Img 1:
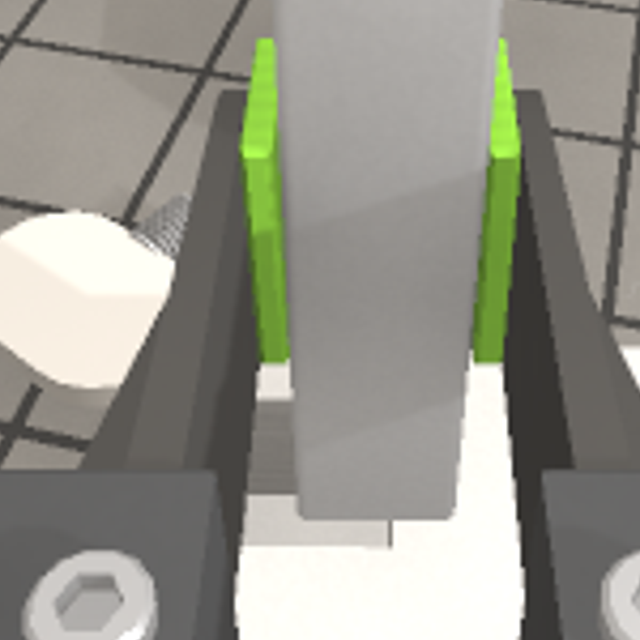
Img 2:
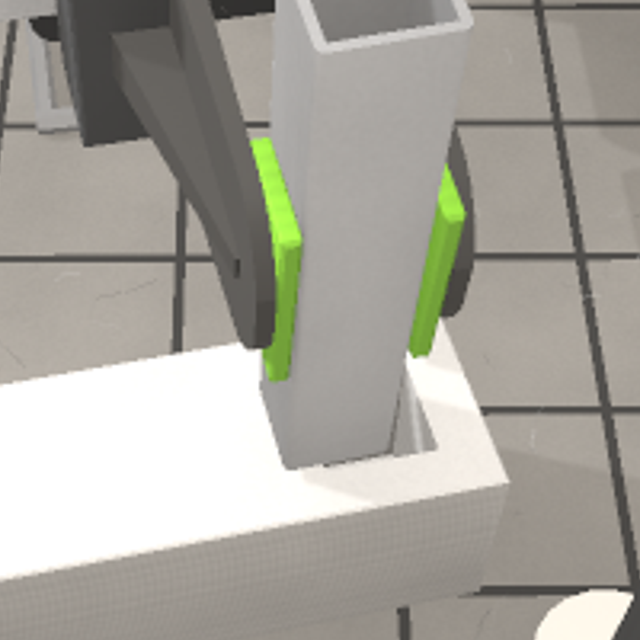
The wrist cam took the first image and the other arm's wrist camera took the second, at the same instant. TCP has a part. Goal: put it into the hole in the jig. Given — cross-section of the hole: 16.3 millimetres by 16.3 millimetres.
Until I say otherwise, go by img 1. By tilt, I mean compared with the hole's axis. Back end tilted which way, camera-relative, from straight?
Away from the camera.
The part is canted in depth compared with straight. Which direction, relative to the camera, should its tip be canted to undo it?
Away from the camera
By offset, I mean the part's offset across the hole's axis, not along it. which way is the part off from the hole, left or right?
right
